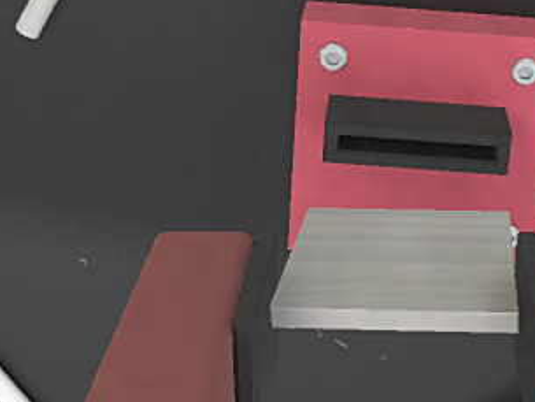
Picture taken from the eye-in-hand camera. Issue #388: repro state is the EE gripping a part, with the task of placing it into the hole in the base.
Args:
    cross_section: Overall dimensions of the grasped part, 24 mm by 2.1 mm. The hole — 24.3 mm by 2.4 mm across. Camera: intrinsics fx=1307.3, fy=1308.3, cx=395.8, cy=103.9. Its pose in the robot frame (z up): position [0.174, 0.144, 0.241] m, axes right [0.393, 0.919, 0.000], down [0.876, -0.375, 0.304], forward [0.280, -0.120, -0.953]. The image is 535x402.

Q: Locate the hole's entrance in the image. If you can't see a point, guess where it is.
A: [417, 149]

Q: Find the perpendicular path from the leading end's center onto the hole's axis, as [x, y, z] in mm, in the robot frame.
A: [6.9, -1.1, 0.0]

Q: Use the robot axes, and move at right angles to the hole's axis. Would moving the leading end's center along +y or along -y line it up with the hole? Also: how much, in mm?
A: 1.1 mm -y

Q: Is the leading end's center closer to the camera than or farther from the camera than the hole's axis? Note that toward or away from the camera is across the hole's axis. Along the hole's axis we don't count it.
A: Closer

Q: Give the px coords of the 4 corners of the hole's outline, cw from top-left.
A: [338, 135], [496, 147], [495, 162], [337, 150]

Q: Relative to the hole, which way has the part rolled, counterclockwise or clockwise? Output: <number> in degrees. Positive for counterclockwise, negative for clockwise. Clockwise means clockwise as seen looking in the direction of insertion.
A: 4

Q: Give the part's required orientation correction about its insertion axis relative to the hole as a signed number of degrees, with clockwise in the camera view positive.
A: 4°

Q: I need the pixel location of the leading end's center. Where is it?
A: [408, 217]

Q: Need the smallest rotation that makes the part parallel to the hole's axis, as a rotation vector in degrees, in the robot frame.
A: [-1, 5, 0]

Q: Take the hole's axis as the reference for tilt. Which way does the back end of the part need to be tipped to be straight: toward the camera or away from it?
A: The back end needs to be tipped away from the camera.

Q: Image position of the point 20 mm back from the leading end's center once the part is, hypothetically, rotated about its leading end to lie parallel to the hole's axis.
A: [410, 291]

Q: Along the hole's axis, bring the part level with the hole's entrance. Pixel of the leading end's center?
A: [405, 107]
